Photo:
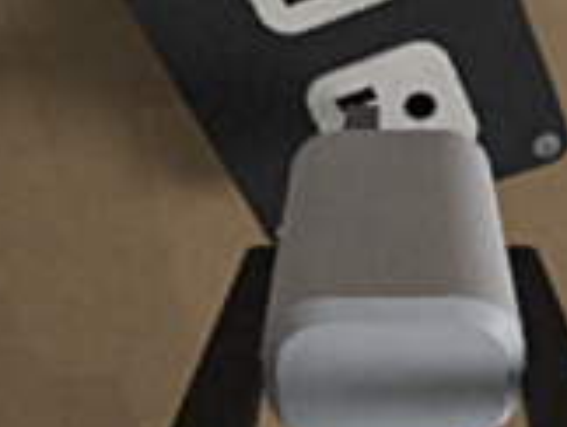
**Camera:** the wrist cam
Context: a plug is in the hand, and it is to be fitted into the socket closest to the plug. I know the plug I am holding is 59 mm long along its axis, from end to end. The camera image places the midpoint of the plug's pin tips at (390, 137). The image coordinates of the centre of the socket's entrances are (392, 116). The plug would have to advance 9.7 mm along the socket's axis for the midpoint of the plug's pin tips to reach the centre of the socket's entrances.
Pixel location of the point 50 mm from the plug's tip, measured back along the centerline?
(392, 335)

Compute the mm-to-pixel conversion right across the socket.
5.0

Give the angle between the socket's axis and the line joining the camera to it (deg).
31.8 degrees

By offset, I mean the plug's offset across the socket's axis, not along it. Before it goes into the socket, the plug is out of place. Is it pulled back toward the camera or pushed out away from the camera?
Pulled back

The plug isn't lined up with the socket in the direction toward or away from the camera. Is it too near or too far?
Too near

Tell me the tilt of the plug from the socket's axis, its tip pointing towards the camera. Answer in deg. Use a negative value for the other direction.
-1.3

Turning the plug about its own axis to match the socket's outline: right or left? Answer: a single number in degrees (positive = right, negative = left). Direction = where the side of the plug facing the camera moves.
-22.6

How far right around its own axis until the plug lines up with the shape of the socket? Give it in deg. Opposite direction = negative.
-22.6
